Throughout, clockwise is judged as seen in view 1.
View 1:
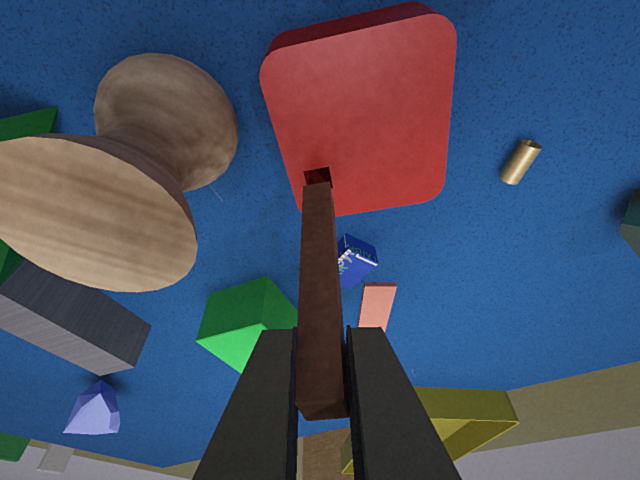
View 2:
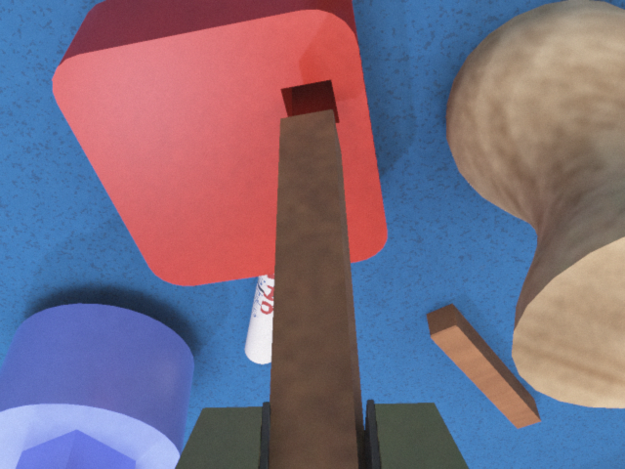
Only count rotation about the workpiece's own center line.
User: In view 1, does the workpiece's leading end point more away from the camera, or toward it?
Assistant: Away
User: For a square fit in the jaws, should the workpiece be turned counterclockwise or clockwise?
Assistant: Clockwise
